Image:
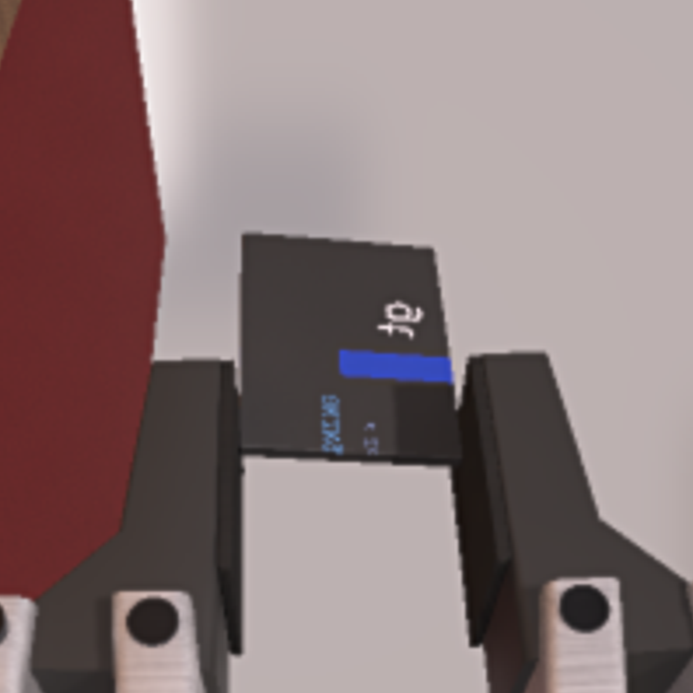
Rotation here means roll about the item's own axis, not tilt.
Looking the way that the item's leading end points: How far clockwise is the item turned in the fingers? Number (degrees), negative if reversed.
8.0
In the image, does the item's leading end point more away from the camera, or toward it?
Away
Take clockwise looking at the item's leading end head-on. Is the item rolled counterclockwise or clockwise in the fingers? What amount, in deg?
Counterclockwise, 8.0 degrees
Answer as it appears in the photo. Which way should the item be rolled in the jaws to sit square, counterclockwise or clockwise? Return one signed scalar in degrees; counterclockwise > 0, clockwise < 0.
8.0
